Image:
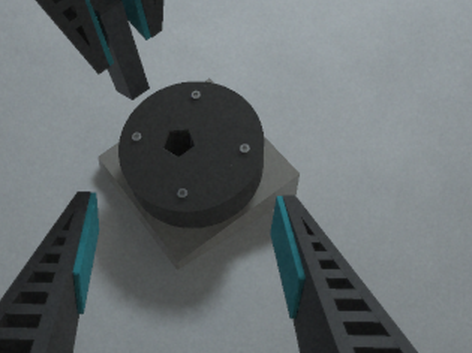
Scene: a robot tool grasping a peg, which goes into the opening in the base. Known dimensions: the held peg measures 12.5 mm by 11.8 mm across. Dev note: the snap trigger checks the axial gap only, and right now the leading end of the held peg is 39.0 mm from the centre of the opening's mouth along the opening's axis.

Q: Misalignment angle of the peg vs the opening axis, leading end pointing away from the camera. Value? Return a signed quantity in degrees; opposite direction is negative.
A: 0
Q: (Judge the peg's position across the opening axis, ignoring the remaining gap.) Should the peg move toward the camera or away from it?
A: toward
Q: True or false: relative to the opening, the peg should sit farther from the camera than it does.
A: False
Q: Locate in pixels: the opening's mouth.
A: (178, 142)
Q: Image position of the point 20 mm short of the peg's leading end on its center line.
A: (120, 51)
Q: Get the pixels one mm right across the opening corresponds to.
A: 2.3
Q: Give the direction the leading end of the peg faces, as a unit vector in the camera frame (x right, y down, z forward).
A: [0.17, 0.33, 0.93]
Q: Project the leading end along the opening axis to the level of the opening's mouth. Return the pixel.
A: (152, 138)
